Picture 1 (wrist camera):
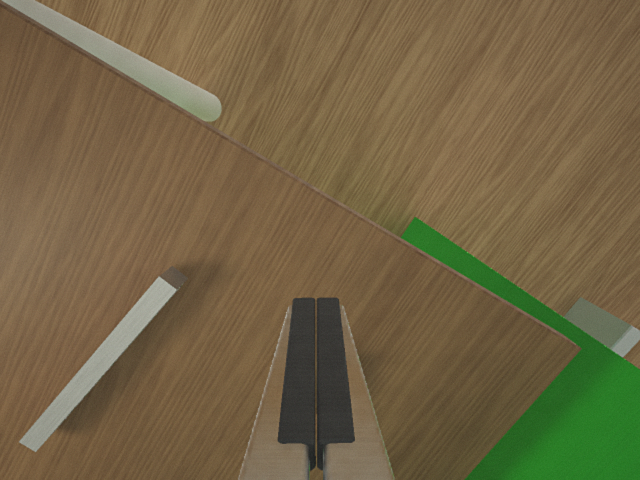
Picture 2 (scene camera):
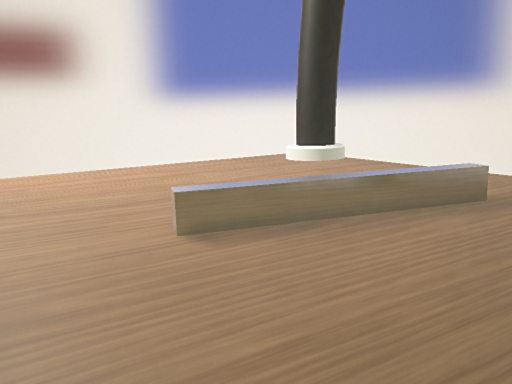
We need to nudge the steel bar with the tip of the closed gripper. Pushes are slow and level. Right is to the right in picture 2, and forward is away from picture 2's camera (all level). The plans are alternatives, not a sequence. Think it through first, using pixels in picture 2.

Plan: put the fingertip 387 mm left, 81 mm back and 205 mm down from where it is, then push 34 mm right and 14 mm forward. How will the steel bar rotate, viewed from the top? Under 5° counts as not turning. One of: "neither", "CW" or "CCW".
Center of mass: [343, 194]
Path: [132, 233] to [194, 225]
Looking along the push, its line passes 4 mm left of the center of mass.
That leaves almost no lever to turn it.
Answer: neither

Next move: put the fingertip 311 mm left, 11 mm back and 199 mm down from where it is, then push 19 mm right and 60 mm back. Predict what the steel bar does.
Center of mass: [343, 194]
Path: [262, 196] to [294, 214]
Looking along the push, its line passes 48 mm right of the center of mass.
Pushing on the right turns it counterclockwise.
Answer: It slides, and turns counterclockwise by about 20° (seen from above).

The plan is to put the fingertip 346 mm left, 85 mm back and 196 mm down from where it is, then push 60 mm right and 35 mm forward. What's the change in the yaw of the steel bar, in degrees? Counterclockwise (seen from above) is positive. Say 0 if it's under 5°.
Center of mass: [343, 194]
Path: [202, 217] to [301, 201]
Looking along the push, its line passes 1 mm right of the center of mass.
That leaves almost no lever to turn it.
Answer: 0

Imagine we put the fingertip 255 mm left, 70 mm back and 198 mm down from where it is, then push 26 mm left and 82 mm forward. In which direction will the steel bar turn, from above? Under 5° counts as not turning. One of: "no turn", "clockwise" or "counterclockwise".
Center of mass: [343, 194]
Path: [355, 211] to [298, 188]
Looking along the push, its line passes 12 mm left of the center of mass.
Pushing on the left turns it clockwise.
Answer: clockwise

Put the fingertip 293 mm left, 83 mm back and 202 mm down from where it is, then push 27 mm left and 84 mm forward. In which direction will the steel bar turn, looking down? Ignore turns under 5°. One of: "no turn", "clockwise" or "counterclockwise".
Center of mass: [343, 194]
Path: [294, 224] to [249, 197]
Looking along the push, its line passes 53 mm left of the center of mass.
Pushing on the left turns it clockwise.
Answer: clockwise

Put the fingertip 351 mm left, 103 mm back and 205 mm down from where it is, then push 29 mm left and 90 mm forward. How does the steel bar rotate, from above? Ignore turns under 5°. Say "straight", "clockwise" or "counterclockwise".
Center of mass: [343, 194]
Path: [187, 243] to [168, 207]
Looking along the push, its line passes 114 mm left of the center of mass.
Pushing on the left turns it clockwise.
Answer: clockwise
